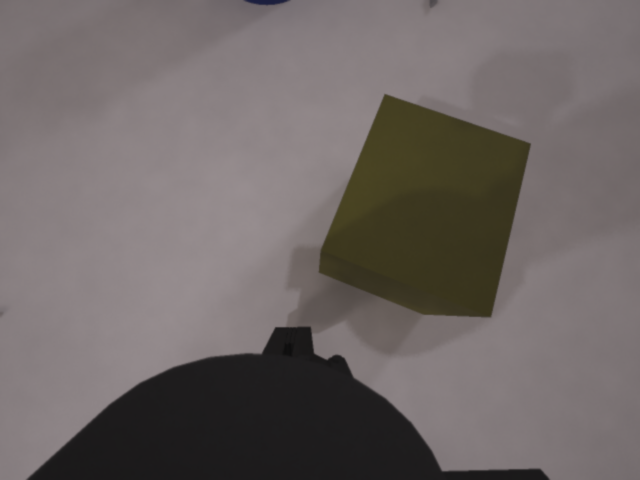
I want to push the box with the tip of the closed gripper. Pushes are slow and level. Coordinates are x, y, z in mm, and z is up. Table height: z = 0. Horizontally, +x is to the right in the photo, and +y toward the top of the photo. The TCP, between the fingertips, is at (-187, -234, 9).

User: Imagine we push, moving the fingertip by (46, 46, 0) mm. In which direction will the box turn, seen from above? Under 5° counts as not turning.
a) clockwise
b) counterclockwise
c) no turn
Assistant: c
